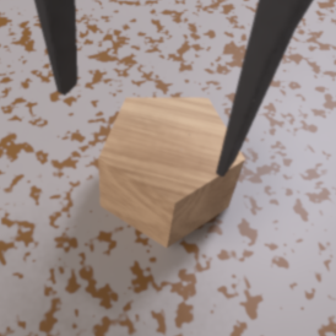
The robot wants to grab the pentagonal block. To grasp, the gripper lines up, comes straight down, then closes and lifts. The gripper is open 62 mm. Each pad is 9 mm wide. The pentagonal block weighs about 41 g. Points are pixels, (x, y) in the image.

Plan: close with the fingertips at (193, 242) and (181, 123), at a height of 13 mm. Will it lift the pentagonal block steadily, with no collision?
Yes.
